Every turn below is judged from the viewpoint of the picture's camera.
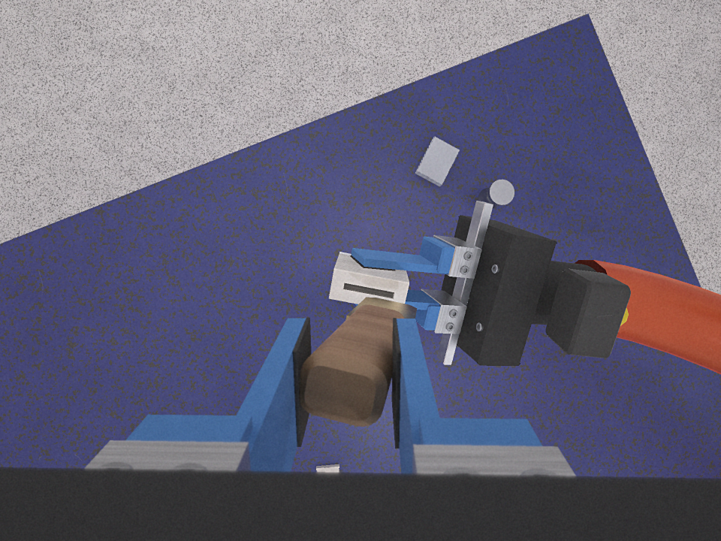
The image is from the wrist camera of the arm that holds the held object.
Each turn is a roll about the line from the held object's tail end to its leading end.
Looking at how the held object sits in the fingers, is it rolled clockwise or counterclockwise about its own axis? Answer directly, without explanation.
clockwise
